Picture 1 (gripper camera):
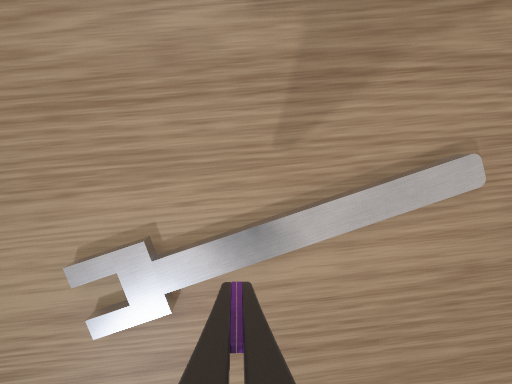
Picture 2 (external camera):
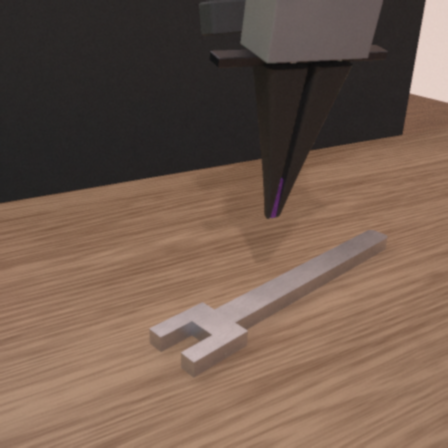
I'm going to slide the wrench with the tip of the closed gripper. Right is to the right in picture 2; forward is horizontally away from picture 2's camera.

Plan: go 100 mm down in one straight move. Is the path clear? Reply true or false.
false
